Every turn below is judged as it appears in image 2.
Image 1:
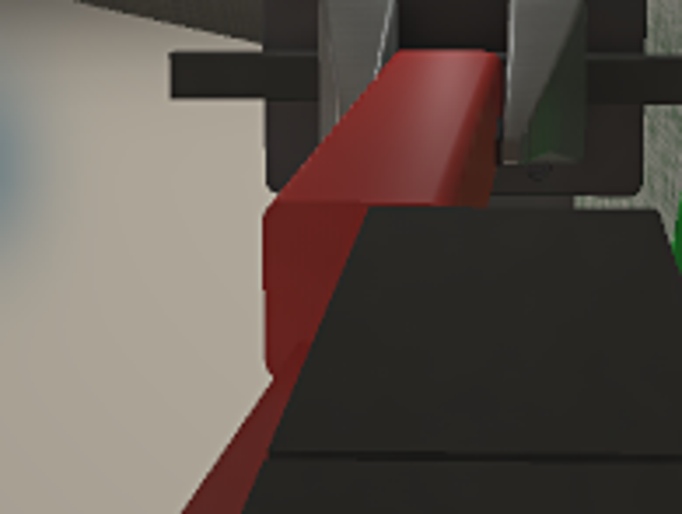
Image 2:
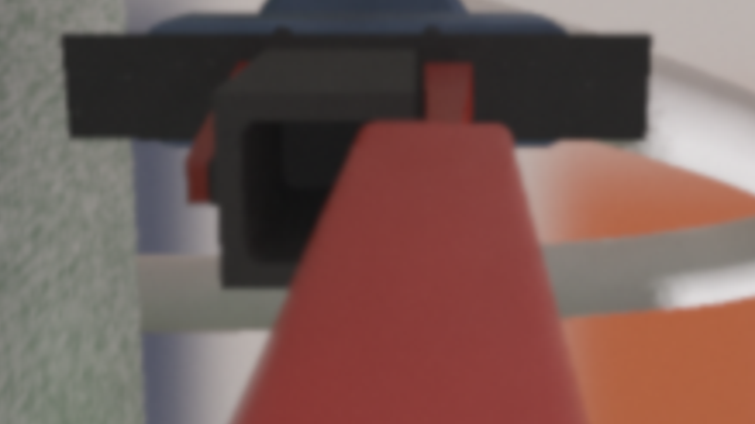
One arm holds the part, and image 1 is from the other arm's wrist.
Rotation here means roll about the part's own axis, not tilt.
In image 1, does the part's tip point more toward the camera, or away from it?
Toward
